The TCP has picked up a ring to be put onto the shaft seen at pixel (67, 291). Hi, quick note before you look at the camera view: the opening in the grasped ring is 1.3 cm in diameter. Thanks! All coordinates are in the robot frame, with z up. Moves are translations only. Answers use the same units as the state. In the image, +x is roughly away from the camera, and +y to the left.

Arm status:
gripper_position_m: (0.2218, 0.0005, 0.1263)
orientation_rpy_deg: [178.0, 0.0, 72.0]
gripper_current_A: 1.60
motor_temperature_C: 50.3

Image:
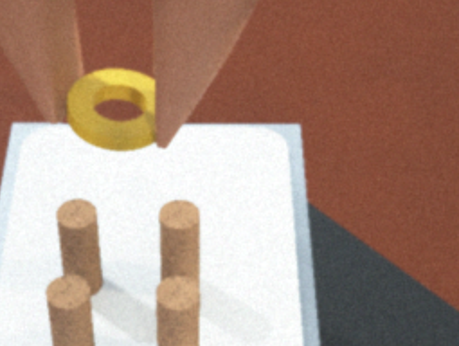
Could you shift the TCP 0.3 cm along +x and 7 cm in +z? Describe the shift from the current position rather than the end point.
(0.0030, 0.0000, 0.0700)

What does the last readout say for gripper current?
1.60 A

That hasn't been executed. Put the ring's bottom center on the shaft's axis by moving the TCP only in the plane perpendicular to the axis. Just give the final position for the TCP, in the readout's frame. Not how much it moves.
(0.2056, 0.0143, 0.1263)
